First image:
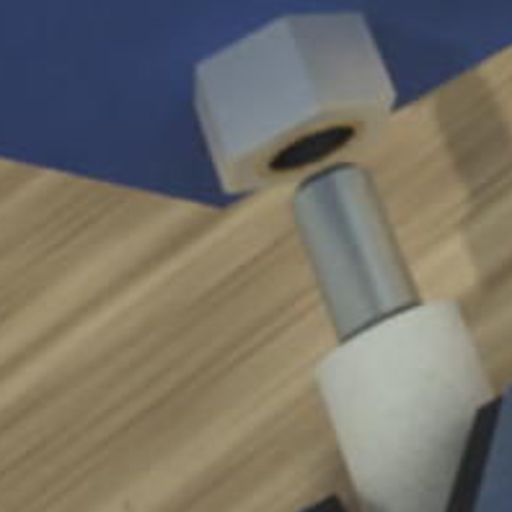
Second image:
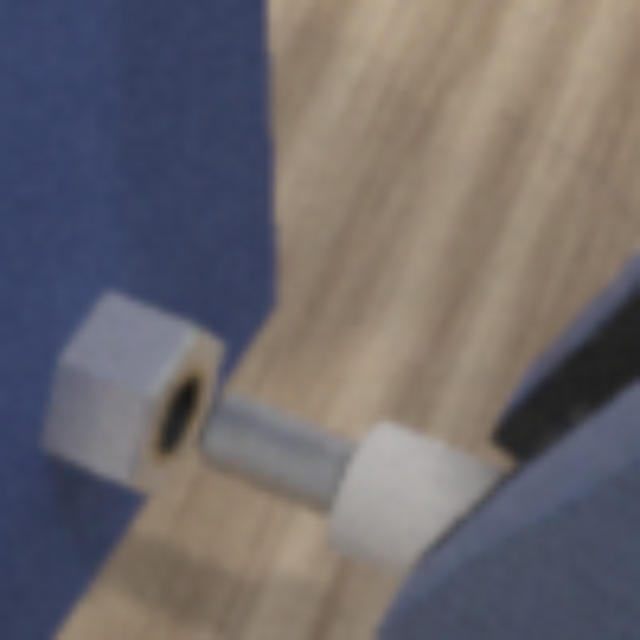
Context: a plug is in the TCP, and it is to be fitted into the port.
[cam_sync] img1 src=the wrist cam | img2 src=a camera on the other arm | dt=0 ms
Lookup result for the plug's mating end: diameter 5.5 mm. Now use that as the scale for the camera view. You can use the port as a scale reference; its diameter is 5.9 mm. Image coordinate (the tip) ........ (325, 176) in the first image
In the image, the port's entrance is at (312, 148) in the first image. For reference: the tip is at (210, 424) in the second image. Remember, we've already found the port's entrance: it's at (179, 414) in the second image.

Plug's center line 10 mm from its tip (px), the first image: (380, 321)
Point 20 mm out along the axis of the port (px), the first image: (425, 447)
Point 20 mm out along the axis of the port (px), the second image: (453, 528)
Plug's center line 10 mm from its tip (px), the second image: (346, 480)
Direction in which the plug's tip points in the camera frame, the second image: [-0.88, -0.34, 0.33]
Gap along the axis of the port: 2.2 mm
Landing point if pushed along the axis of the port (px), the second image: (180, 412)
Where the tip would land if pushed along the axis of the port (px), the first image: (314, 146)
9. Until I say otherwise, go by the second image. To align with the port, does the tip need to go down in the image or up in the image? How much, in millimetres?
0.2 mm down
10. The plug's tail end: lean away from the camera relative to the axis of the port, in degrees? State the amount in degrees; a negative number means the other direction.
0
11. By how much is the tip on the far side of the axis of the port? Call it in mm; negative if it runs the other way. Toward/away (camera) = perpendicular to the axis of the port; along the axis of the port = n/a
+0.1
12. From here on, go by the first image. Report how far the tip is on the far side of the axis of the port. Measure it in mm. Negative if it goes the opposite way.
-0.1
